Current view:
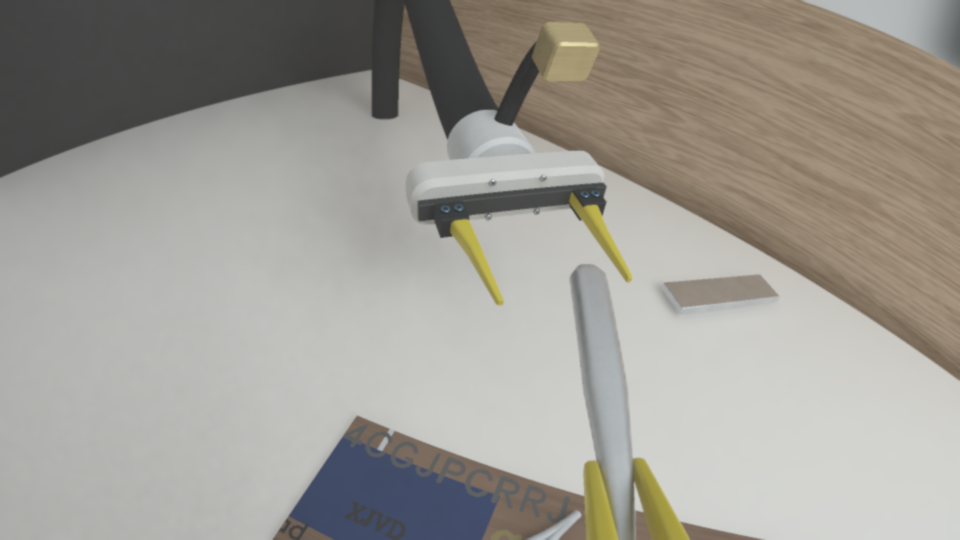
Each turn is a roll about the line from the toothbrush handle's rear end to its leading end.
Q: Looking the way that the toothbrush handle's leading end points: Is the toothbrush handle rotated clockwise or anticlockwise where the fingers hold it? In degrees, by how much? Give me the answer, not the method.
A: Clockwise, 6.3°
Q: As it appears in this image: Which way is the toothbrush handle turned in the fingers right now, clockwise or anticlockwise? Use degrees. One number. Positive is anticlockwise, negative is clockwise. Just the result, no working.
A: -6.3
